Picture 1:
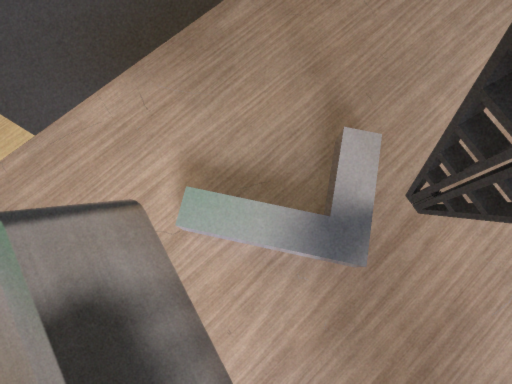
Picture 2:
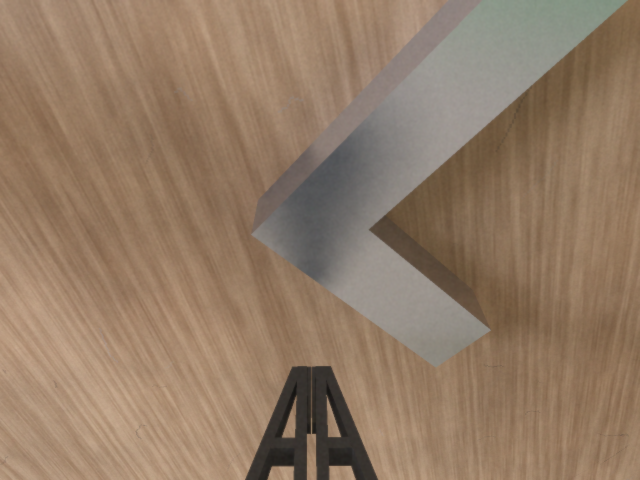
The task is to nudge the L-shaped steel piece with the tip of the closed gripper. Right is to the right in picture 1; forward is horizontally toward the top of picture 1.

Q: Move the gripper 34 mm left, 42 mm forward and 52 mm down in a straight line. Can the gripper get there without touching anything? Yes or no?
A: No
